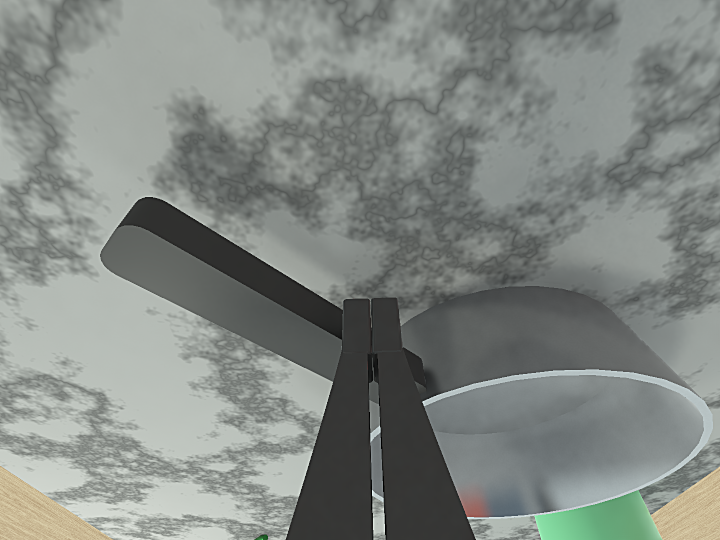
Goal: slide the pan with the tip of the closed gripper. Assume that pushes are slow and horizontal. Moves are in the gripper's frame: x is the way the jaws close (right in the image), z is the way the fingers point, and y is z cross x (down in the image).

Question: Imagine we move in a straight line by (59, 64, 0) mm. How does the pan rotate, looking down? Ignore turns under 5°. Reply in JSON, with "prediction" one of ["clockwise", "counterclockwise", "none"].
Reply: {"prediction": "clockwise"}
